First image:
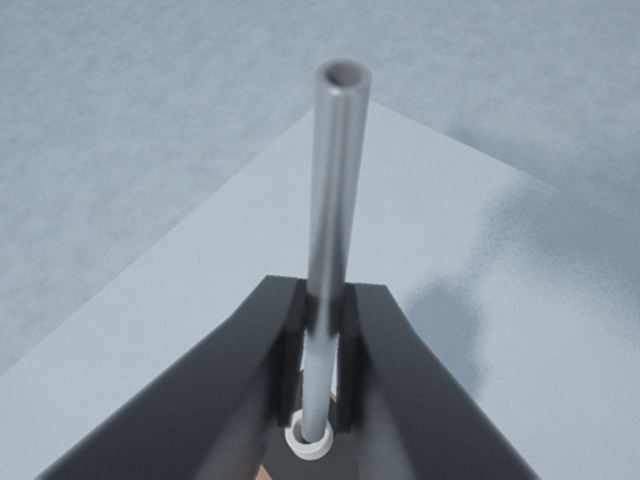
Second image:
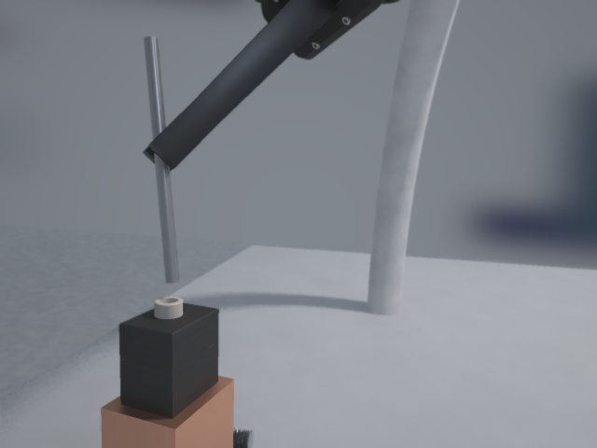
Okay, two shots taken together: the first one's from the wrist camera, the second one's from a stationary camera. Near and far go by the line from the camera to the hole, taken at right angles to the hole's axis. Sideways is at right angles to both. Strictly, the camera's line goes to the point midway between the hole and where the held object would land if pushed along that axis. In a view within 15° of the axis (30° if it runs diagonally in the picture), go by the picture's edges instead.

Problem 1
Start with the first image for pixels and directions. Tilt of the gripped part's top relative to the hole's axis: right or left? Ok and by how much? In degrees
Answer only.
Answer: right, 10.9 degrees
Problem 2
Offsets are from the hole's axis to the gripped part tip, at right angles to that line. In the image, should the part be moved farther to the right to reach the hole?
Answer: No
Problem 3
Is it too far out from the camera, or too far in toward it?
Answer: Too far in toward the camera, 4.1 mm.
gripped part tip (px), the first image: (313, 430)
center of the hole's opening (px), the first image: (307, 429)
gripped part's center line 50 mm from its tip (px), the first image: (320, 344)
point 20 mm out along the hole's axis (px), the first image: (293, 404)
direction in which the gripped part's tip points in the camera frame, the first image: [-0.04, 0.61, 0.79]
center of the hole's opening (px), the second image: (168, 300)
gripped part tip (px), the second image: (172, 282)
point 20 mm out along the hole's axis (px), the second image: (168, 258)
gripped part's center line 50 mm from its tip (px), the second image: (163, 176)
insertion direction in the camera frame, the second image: [-0.03, 0.99, 0.14]
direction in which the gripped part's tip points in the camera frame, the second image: [0.09, 1.00, -0.02]
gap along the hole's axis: 7.4 mm
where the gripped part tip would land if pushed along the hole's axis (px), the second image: (173, 297)
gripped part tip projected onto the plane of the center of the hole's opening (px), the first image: (318, 439)
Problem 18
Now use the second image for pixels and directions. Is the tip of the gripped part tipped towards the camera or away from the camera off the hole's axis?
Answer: towards
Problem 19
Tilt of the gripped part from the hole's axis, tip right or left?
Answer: right
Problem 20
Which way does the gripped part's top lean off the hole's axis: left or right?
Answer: left
